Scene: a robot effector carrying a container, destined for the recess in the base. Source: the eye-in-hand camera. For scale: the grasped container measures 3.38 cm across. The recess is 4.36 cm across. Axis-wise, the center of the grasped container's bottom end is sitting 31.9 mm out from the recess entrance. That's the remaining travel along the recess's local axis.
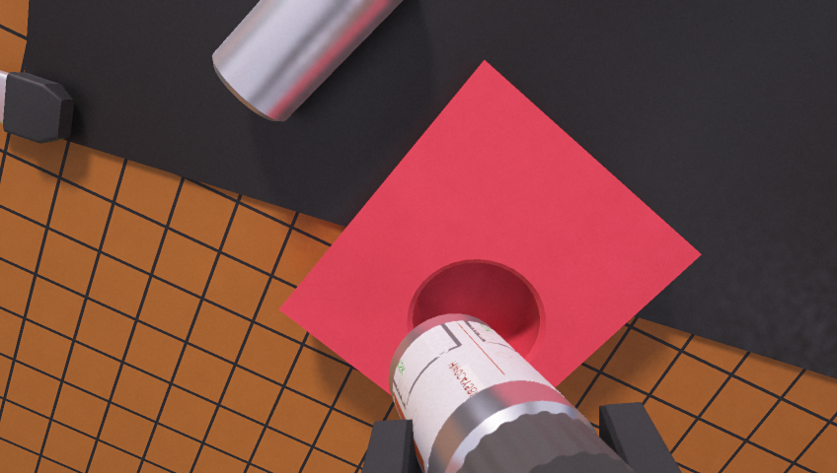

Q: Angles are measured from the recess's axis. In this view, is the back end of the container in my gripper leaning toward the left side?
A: No
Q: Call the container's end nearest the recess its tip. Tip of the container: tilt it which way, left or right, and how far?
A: 19.7° to the right
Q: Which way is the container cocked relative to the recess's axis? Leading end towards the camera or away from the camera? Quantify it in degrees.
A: away, 3.1°
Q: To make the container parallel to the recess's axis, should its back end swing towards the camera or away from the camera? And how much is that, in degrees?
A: away, 3.1°
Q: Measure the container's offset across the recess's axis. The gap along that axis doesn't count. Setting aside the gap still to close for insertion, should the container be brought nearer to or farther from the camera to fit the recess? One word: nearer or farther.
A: farther
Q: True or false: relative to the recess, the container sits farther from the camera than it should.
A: False
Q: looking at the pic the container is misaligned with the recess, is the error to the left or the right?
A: to the left
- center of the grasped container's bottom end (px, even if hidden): [446, 368]
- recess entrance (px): [475, 324]
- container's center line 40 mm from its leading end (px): [507, 457]
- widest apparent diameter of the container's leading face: 107 px
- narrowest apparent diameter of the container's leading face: 91 px
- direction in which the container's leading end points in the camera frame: [-0.26, -0.21, 0.94]
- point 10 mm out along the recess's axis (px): [476, 338]
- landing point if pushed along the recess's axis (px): [448, 318]
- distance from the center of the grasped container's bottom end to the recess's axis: 9.6 mm
